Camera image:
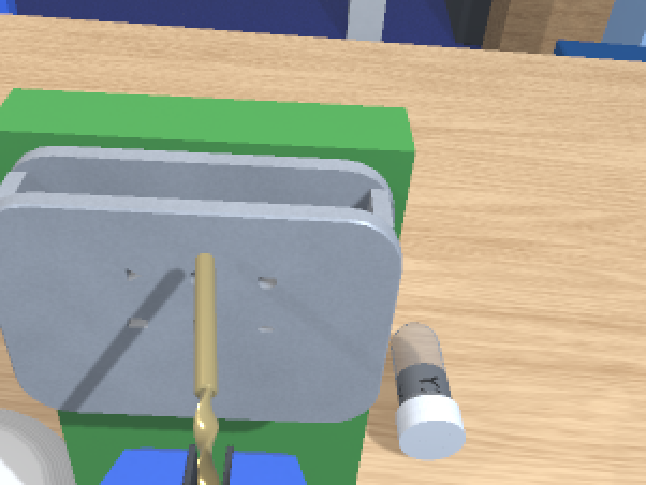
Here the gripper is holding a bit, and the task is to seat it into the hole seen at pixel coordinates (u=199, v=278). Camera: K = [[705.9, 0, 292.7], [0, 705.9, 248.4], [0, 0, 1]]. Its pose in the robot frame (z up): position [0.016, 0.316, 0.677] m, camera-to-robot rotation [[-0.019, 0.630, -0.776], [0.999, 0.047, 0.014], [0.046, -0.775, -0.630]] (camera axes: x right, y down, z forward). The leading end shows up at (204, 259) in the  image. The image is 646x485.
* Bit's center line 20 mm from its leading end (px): (205, 360)
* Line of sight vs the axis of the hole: 42°
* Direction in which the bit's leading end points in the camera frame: [-0.10, -0.66, 0.75]
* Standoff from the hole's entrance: 5 mm
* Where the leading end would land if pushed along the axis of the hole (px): (208, 239)
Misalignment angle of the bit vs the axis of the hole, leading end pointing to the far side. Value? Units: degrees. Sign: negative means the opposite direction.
-1
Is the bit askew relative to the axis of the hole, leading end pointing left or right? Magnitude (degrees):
7° left
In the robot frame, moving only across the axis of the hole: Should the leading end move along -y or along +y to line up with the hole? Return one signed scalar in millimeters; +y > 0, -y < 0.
-2
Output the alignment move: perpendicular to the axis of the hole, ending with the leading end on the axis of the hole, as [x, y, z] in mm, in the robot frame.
[0.0, -1.7, -8.2]
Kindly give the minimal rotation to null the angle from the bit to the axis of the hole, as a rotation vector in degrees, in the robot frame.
[0, -2, -7]
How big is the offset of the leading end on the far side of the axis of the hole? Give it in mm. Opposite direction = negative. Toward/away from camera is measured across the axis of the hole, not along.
-8
